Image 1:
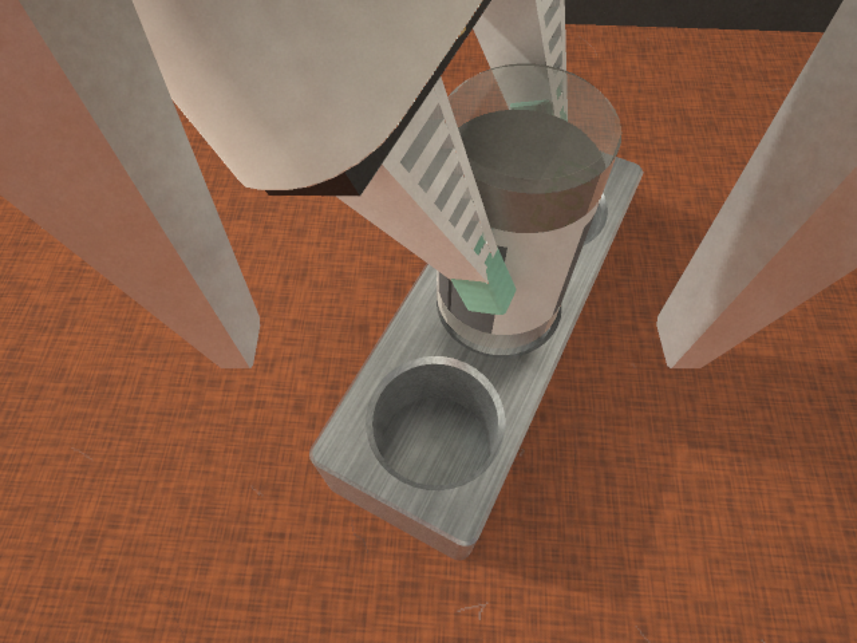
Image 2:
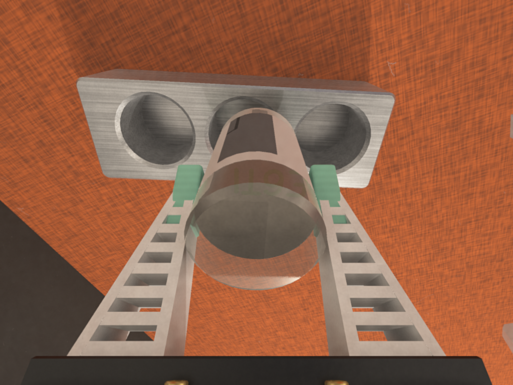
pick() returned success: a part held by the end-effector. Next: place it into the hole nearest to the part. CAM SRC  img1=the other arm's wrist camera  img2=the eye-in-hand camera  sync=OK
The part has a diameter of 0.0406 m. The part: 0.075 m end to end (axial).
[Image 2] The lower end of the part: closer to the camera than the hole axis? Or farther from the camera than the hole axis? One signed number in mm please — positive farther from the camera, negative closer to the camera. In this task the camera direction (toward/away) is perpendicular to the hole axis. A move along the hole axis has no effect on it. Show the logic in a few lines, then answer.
Image 2: leading end at (257, 146), hole at (243, 137)
Image 1: leading end at (497, 297), hole at (498, 301)
Let g be the gap along the axis, d the offset away from image 2's camera, and s the offset to the right in image 2
s ≈ 7.9 mm
In image 2 it looks 3.3 mm out along the axis: 0.34 g + 0.94 d - 0.07 s = 3.3
In image 1 it looks 1.2 mm out along the axis: 0.52 g + 0.23 d - 0.82 s = 1.2
Solving: g = 15.4 mm, d = -1.5 mm
=> -1.5

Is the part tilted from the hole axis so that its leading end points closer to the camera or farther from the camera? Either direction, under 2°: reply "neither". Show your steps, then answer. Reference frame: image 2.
If it were straight, the part would be seen about 21° from end-on
It's seen about 22° from end-on
Its rear end leans 22 - 21 = 1° farther from the camera, so its leading end points closer to the camera
=> neither
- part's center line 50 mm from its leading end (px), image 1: (516, 194)
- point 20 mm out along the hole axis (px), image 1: (505, 270)
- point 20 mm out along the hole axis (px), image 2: (242, 150)
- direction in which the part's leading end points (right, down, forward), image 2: [0.01, -0.54, 0.84]
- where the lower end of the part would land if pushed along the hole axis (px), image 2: (257, 136)
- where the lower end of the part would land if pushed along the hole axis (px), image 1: (492, 319)
